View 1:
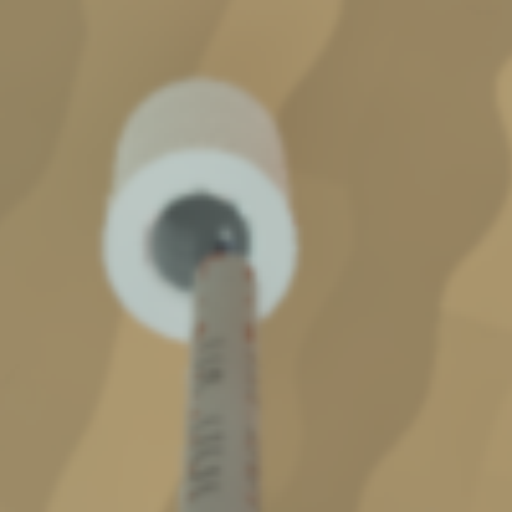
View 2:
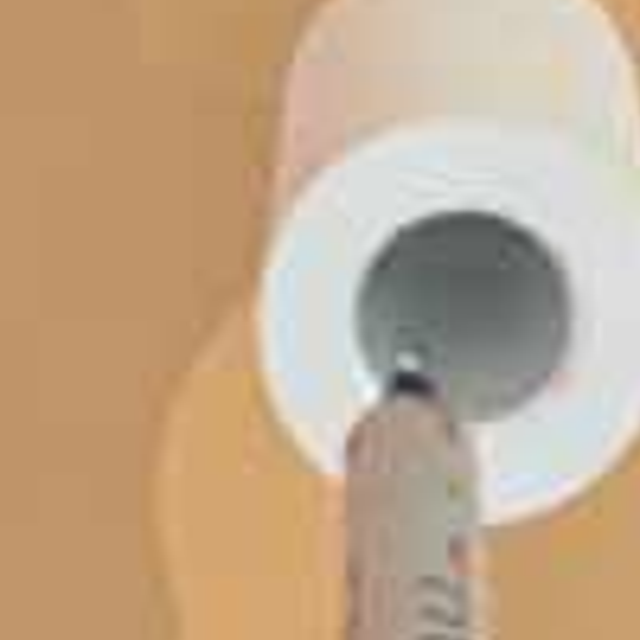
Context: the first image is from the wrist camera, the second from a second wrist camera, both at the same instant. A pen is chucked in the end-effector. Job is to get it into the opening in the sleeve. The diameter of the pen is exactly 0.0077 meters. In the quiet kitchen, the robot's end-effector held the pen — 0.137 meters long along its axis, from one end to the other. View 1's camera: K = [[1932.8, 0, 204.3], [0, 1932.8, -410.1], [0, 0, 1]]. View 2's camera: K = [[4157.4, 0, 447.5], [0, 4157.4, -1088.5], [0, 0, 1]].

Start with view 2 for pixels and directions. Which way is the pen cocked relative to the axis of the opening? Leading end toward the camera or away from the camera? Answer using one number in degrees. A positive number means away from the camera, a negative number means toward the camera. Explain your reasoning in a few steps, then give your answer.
If it were straight, the pen would be seen about 21° from end-on
It's seen about 19° from end-on
Its rear end leans 21 - 19 = 2° toward the camera, so its leading end points away from the camera
Answer: 2
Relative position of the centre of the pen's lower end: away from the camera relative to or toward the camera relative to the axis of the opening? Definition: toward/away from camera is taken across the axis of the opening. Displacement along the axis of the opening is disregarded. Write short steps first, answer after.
View 2: leading end at [406, 361], opening at [463, 323]
View 1: leading end at [226, 234], opening at [200, 245]
Let g be the gap along the axis, d the offset away from view 2's camera, and s the offset to the right in view 2
s ≈ -3.4 mm
In view 2 it looks 2.1 mm out along the axis: 0.36 g + 0.93 d + 0.02 s = 2.1
In view 1 it looks -1.4 mm out along the axis: 0.31 g - 0.95 d = -1.4
Solving: g = 1.2 mm, d = 1.9 mm
Answer: Away
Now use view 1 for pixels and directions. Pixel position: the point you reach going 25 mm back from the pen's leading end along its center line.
[224, 313]
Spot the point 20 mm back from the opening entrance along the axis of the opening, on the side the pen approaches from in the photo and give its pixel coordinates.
[199, 301]
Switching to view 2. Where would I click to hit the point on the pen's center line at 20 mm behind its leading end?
[410, 489]
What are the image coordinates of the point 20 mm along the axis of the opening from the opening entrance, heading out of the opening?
[465, 460]
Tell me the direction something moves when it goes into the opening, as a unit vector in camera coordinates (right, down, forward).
[0.00, -0.04, 1.00]
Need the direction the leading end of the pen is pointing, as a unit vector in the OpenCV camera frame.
[-0.02, 0.00, 1.00]
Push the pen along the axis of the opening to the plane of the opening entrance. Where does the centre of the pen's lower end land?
[407, 353]
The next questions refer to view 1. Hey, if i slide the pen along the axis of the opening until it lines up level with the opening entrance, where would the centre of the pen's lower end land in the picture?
[226, 231]
